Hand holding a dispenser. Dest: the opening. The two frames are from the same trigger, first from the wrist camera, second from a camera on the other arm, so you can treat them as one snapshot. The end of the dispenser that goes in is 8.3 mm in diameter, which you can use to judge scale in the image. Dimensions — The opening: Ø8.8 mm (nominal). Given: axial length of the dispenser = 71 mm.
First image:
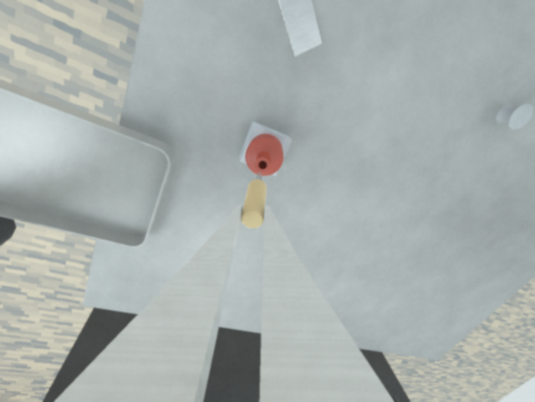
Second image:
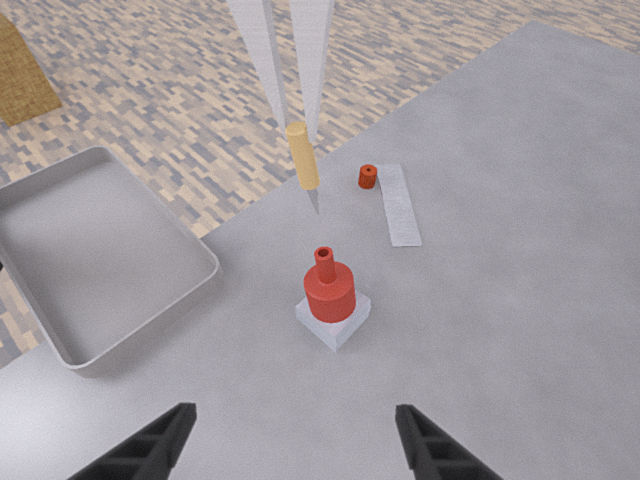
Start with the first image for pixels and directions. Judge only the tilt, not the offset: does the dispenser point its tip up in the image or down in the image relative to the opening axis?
Up
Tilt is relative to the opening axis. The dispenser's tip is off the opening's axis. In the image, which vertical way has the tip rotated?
Up
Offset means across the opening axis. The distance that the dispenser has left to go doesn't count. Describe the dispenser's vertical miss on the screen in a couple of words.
Too far up
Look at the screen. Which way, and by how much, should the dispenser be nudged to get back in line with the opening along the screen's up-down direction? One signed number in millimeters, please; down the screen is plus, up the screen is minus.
+3.2 mm
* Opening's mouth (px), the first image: (262, 165)
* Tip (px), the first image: (259, 172)
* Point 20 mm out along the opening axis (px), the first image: (261, 170)
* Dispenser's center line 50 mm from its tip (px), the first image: (255, 201)
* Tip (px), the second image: (317, 214)
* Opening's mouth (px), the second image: (323, 252)
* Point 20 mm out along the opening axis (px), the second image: (319, 234)
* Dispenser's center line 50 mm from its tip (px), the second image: (303, 157)
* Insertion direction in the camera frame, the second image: [0.13, 0.71, 0.70]
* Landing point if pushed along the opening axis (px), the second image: (324, 249)
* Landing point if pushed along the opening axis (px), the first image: (262, 161)
